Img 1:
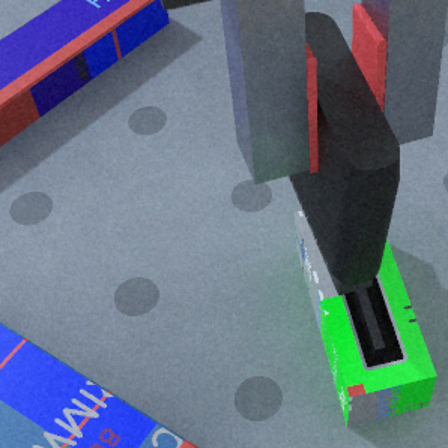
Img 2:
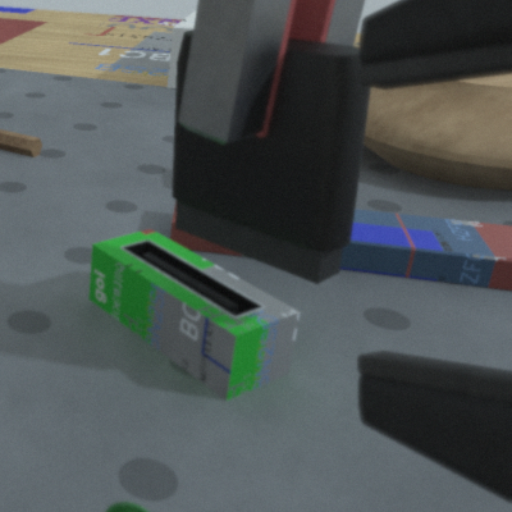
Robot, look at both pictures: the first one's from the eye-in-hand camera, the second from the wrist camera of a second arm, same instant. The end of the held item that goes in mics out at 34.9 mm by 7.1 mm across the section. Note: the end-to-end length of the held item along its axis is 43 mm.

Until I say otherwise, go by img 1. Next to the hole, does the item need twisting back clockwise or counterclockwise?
clockwise
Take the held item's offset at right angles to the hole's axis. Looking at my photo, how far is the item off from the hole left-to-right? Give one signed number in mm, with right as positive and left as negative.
-8.4 mm
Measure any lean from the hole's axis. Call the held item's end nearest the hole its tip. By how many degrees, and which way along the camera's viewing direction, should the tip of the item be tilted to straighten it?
1.7° toward the camera
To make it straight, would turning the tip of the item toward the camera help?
Yes
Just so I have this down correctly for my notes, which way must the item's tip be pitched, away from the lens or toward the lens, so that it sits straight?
Toward
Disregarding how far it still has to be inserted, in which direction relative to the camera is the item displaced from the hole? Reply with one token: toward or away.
away
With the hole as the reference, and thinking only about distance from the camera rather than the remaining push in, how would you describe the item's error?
Further from the camera than the target
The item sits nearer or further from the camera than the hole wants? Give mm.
Further, 9.8 mm.
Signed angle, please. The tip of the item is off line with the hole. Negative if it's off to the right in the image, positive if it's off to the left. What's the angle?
3.0°
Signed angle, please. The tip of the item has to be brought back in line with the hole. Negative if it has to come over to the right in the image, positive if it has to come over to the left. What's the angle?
-3.0°
